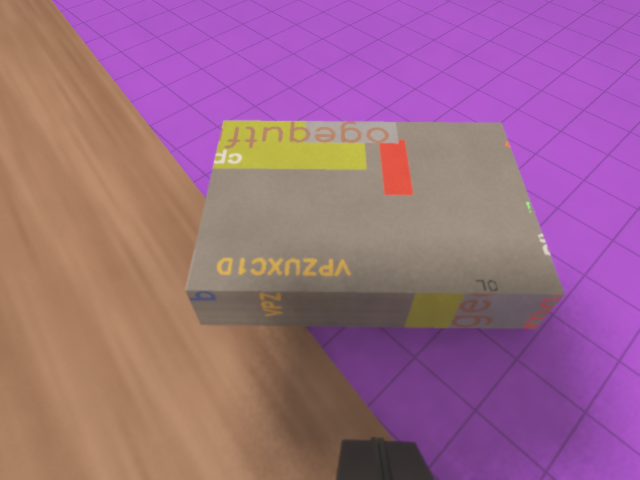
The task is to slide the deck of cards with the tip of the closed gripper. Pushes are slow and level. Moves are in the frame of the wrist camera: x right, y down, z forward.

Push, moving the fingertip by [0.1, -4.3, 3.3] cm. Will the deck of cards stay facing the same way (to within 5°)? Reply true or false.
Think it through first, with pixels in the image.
The push goes from [376, 455] to [362, 229].
In the image, it goes mostly up.
The center of mass is at [364, 214]. Projected to the push's height, it's at [365, 209].
The push's line passes through the center of mass.
Pushing up, through the center of mass, slides it with almost no turn.
Answer: true

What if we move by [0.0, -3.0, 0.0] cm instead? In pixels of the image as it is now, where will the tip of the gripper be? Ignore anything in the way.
[376, 294]
